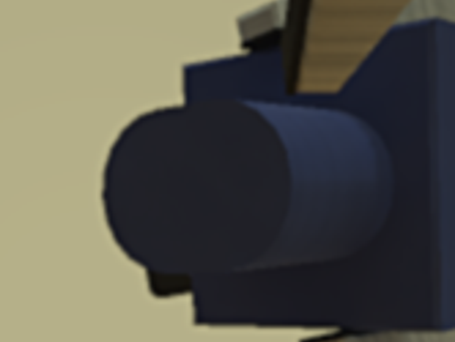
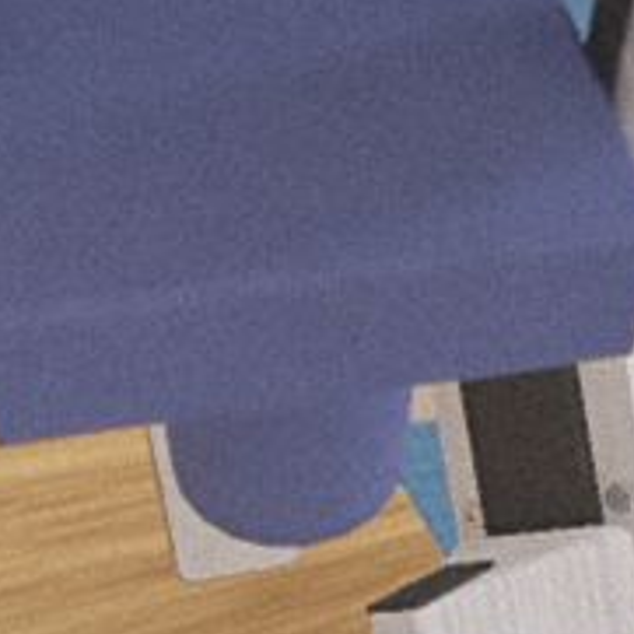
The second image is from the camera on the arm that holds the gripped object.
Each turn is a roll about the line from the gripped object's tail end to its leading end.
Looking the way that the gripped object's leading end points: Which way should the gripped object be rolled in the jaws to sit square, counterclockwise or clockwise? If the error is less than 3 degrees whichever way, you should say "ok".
Clockwise
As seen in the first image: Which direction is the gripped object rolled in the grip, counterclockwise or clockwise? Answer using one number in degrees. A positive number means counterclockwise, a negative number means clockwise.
-10
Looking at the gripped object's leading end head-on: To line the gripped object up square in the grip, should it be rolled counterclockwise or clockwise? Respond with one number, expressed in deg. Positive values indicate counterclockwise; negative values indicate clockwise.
+10
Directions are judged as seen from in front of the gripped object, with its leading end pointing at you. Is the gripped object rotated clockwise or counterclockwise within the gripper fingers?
Clockwise
